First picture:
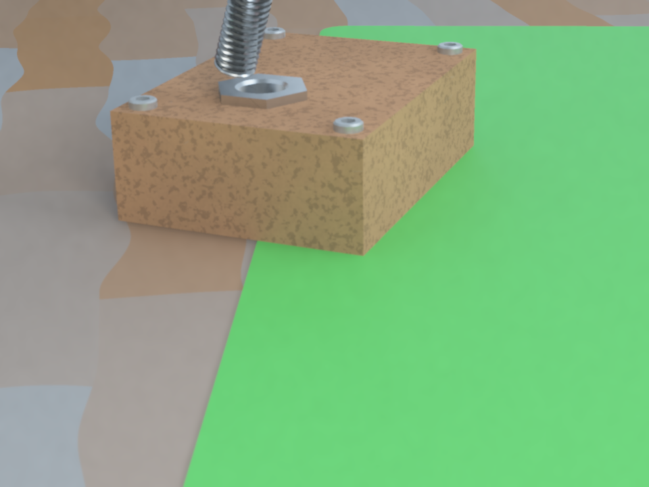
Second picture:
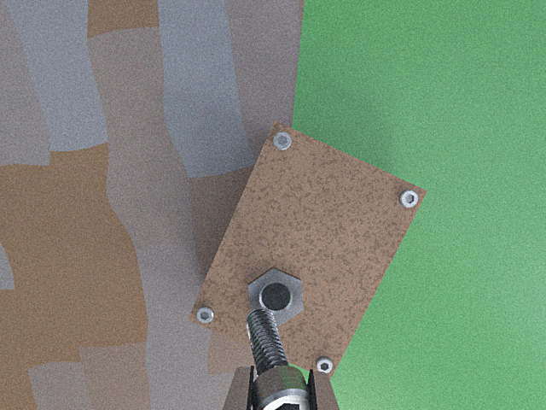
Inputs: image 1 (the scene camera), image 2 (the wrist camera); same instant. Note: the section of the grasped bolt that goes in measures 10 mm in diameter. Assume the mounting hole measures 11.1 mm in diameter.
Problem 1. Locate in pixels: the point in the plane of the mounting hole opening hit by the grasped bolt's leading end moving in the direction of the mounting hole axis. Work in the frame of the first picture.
(235, 92)

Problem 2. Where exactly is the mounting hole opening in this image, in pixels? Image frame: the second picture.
(275, 297)

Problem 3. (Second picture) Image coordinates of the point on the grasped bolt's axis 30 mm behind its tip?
(281, 399)

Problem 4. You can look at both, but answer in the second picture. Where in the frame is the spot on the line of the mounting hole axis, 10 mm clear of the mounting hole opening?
(276, 310)

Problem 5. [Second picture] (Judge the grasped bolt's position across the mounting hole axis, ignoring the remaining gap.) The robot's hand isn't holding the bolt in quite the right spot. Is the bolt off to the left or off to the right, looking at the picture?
It's off to the left.

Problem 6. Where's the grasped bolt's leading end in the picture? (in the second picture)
(259, 317)

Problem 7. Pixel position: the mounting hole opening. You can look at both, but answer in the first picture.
(261, 86)

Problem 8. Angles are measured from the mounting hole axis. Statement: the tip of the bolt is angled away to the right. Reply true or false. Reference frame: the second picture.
false

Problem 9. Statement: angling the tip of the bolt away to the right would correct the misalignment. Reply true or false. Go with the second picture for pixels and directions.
true

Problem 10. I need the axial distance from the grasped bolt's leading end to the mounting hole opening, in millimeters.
6 mm

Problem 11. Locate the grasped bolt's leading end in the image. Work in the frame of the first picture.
(234, 67)

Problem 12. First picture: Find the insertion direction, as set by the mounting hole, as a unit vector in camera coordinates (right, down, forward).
[0.01, 0.93, 0.38]

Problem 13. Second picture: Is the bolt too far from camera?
Yes

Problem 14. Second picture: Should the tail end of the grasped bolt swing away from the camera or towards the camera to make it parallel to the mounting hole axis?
towards

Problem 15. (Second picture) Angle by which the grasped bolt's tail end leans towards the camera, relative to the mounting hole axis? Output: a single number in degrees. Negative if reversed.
-15

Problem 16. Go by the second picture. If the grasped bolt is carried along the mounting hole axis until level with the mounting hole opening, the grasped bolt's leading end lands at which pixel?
(259, 309)
